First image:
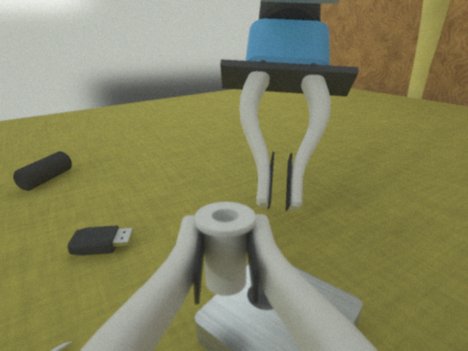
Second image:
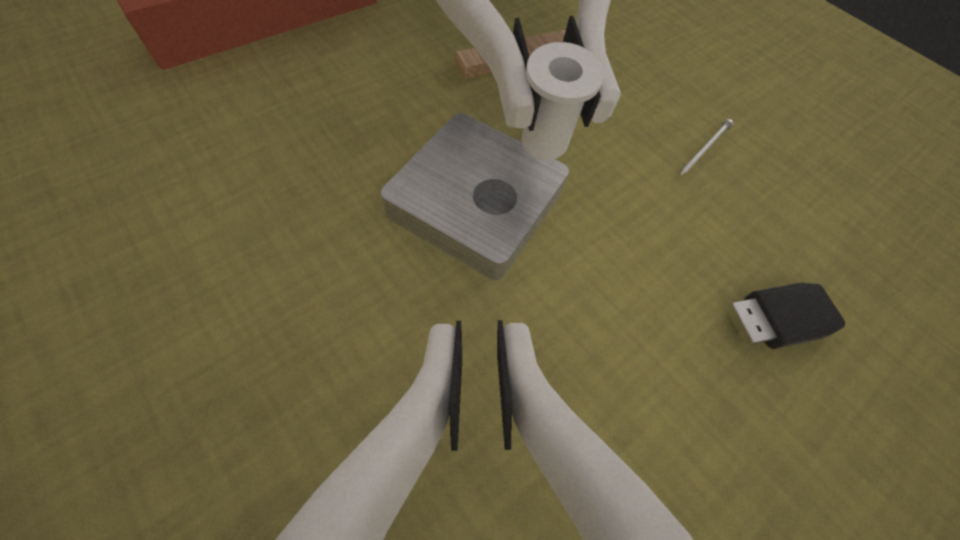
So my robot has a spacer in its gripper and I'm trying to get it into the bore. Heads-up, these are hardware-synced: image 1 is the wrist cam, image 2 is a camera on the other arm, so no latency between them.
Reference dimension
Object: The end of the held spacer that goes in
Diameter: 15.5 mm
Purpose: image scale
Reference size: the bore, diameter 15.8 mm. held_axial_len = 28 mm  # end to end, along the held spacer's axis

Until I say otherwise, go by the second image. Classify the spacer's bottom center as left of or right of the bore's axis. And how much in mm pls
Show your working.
Bottom at (544, 140), bore at (494, 196)
Gap along the axis ≈ 17.0 mm
Pushed straight in, it lands at (535, 175)
Its miss has a component of 34.8 px right
Scale that way ≈ 2.78 px/mm
Offset = 34.8 / 2.78 = 12.5 mm
Answer: 12.5 mm right
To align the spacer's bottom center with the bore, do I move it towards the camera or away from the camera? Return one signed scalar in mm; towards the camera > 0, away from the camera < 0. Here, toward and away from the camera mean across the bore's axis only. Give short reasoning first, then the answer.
The second image: bottom at (544, 140), bore at (494, 196)
The first image: bottom at (226, 281), bore at (265, 295)
Let g be the gap along the axis, d the offset away from the second image's camera, and s the offset to the right in the second image
s ≈ 12.5 mm
In the second image it looks 20.6 mm out along the axis: 0.63 g + 0.78 d - 0.05 s = 20.6
In the first image it looks 3.7 mm out along the axis: 0.68 g - 0.72 d + 0.15 s = 3.7
Solving: g = 17.0 mm, d = 13.5 mm
Answer: +13.5
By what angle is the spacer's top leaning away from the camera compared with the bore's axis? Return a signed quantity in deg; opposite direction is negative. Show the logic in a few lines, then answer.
If it were straight, the spacer would be seen about 47° from end-on
It's seen about 43° from end-on
Its top leans 47 - 43 = 4° towards the camera, so its bottom points away from the camera
Answer: -4
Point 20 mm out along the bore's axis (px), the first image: (266, 258)
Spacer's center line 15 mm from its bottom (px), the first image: (225, 247)
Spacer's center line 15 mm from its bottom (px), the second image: (554, 106)
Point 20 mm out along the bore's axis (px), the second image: (501, 156)
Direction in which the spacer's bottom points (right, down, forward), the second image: [-0.06, 0.41, 0.91]
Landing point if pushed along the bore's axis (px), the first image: (227, 312)
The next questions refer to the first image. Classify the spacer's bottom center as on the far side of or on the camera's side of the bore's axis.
Camera's side
